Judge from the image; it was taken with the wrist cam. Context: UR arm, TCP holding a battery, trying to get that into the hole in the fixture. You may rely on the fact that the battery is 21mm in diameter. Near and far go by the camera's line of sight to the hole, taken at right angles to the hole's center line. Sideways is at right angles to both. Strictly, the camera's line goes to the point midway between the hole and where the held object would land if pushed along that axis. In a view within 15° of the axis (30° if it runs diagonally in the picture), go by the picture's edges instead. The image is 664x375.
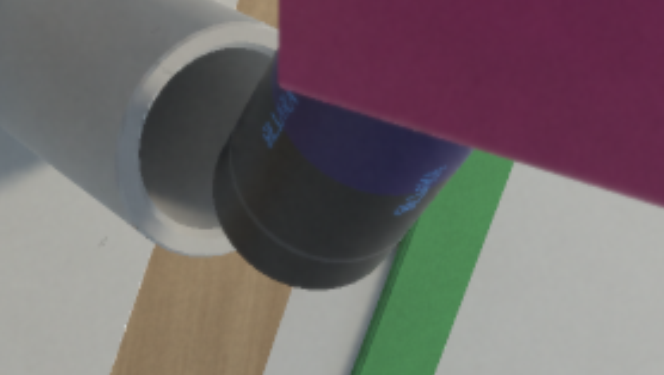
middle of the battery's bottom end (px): (307, 197)
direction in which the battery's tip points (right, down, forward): [-0.31, 0.56, 0.77]
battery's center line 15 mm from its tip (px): (349, 135)
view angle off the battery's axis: 29 deg
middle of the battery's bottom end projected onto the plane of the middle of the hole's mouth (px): (233, 152)
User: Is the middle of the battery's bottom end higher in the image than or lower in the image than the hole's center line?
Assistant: lower
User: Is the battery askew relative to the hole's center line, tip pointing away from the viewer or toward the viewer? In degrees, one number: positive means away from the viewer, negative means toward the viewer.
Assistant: 36
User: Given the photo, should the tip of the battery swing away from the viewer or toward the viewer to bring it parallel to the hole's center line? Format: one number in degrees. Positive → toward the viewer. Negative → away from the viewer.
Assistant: 36
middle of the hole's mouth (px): (227, 141)
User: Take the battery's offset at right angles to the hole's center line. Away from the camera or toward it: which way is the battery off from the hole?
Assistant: away
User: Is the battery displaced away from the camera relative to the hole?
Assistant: Yes
